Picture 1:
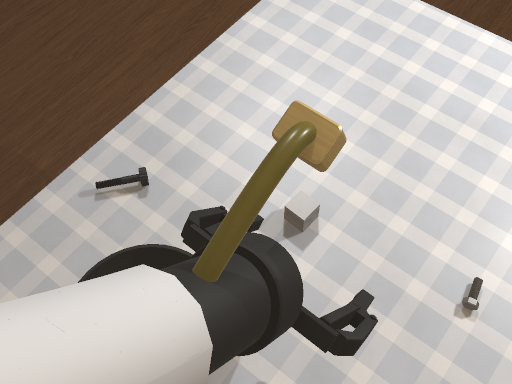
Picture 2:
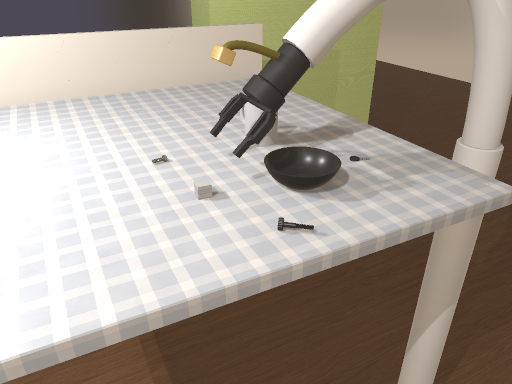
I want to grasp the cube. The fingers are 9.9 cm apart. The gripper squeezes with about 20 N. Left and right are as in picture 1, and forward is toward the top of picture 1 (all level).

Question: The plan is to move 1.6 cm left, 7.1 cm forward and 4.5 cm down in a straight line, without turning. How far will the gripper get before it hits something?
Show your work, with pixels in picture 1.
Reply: Path of the gripper's tip: [308, 258] to [284, 210]
Height above the table: 6.6 cm to 2.1 cm
Nothing is in the way.
Answer: All the way
